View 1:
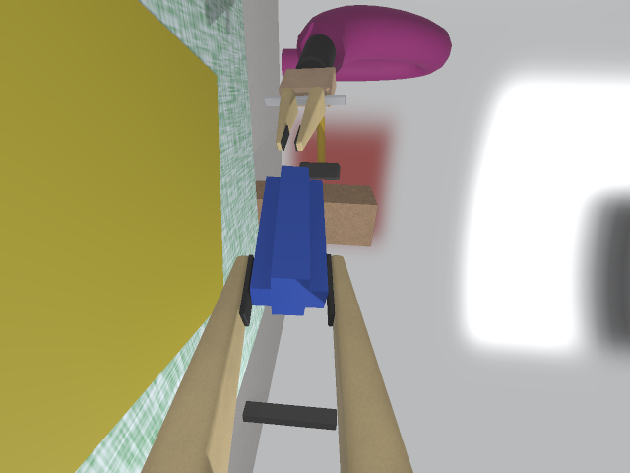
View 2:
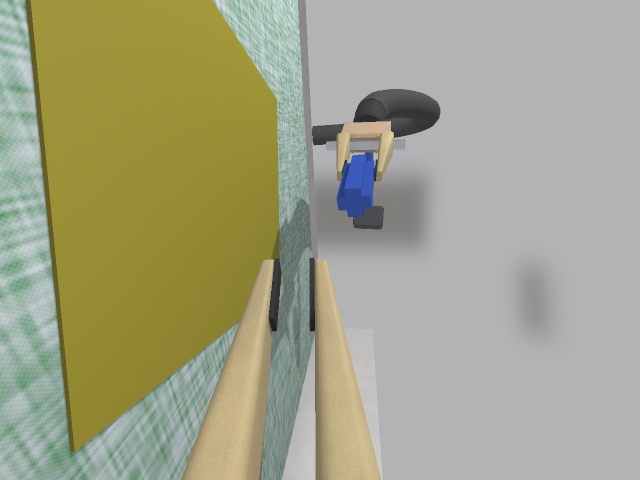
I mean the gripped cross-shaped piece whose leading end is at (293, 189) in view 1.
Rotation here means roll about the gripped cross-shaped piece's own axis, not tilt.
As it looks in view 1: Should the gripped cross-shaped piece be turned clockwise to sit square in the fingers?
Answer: No
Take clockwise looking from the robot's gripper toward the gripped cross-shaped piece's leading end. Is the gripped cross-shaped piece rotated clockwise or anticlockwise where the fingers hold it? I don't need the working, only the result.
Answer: Clockwise
